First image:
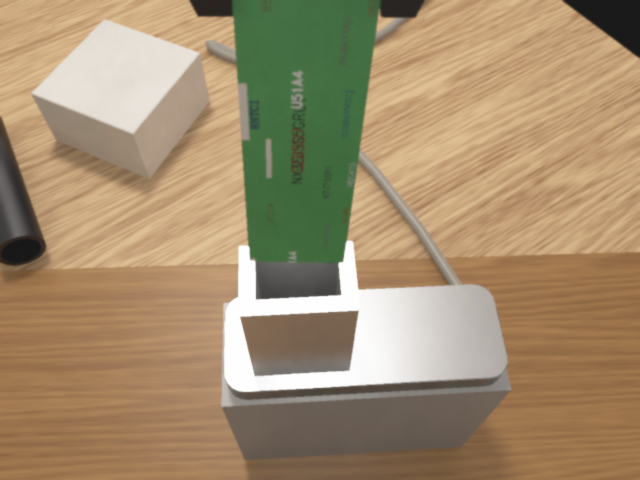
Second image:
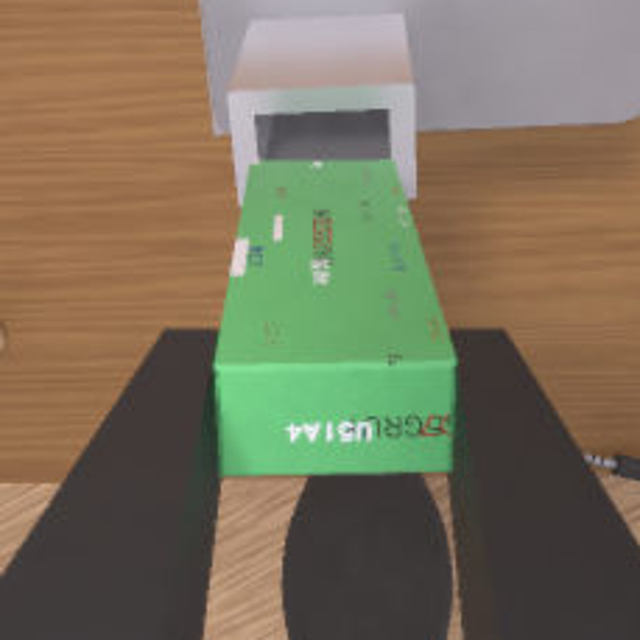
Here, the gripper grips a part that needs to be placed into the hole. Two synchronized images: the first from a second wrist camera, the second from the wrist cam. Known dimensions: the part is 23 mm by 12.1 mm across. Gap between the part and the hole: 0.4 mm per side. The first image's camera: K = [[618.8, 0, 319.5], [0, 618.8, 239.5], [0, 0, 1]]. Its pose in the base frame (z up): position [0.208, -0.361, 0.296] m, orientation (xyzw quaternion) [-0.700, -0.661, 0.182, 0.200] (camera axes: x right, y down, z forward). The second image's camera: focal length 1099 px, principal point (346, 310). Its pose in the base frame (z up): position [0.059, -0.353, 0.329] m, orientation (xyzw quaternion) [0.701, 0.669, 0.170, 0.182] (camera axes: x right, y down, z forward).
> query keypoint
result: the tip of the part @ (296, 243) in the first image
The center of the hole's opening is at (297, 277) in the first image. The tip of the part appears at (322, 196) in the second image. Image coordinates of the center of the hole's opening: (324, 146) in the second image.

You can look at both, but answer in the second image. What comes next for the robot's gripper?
Swing the part's back end 7° away from the camera, pivoting on its leading end. Twist it 3° counterclockwise, as seen from its back end. Shift the part 1.1 mm toward the camera. Then guide it straight in.

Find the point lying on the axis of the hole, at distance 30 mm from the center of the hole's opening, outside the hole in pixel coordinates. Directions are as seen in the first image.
(295, 217)

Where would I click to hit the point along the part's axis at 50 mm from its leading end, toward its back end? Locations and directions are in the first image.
(302, 79)

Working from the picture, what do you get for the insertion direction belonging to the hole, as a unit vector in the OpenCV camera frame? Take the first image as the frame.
[-0.01, 0.52, 0.85]

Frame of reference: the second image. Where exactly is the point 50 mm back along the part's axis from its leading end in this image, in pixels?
(329, 312)

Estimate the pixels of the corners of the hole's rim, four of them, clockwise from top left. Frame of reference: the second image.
(254, 114), (389, 108), (392, 177), (260, 183)

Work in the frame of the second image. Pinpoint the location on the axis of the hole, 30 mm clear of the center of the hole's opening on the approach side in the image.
(319, 215)

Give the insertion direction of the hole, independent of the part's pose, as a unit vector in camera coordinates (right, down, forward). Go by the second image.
[0.01, -0.48, 0.88]

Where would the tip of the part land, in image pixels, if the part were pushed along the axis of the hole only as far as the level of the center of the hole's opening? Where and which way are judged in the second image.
(325, 152)

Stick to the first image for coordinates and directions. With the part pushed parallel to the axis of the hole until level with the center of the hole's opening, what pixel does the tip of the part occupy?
(298, 280)

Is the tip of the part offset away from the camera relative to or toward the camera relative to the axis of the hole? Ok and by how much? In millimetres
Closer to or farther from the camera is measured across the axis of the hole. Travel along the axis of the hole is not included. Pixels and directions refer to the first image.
Toward, 1.1 mm

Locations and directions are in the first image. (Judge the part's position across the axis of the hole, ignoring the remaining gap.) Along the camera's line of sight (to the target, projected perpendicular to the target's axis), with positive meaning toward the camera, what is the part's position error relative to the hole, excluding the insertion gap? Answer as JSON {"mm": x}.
{"mm": 1.1}

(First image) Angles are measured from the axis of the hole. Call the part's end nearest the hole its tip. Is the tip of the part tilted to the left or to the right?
The tip is tilted to the left.
